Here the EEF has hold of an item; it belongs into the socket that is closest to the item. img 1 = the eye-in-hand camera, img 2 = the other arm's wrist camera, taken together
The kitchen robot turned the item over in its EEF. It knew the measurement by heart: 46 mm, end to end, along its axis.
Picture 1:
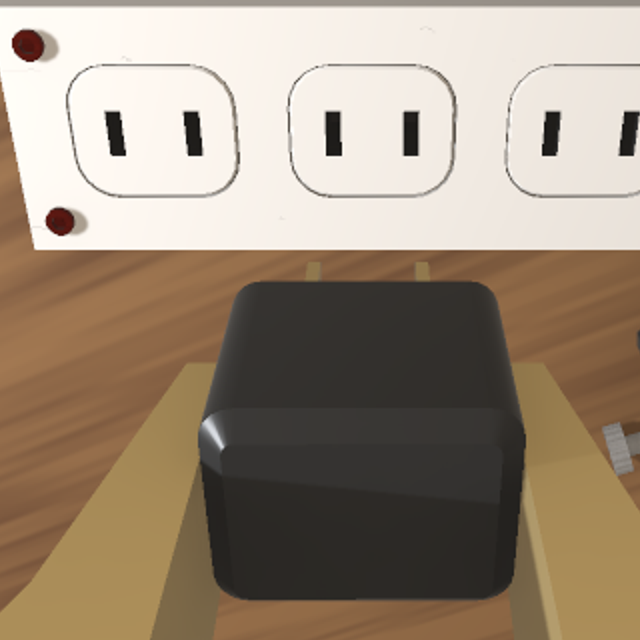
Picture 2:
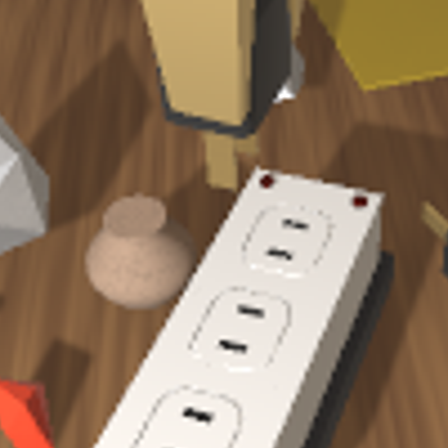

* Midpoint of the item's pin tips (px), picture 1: (368, 285)
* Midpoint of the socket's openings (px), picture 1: (372, 133)
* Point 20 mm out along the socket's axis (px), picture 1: (371, 175)
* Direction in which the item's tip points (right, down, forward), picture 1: [0.00, -0.55, 0.84]
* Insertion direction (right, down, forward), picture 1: [0.00, -0.55, 0.84]
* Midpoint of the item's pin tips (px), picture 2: (234, 168)
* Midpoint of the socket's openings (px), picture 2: (242, 328)
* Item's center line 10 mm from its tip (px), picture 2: (231, 133)
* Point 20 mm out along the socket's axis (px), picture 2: (237, 275)
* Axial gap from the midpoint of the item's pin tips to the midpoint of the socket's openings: 5.45 cm
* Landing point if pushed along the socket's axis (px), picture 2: (246, 329)
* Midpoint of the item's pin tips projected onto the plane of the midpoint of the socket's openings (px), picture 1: (372, 141)
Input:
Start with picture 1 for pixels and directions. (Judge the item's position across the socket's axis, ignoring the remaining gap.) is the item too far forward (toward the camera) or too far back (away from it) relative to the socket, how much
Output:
too far back, 1.3 mm
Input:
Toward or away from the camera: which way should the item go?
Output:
Toward the camera
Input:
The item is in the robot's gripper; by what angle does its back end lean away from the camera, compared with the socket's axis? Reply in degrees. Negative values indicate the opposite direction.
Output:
-0.1
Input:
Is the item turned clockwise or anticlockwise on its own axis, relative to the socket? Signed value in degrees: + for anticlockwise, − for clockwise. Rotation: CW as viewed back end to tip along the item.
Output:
0.0
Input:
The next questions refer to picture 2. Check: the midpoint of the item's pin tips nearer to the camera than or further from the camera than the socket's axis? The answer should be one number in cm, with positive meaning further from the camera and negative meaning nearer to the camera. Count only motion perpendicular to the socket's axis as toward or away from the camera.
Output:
-0.05
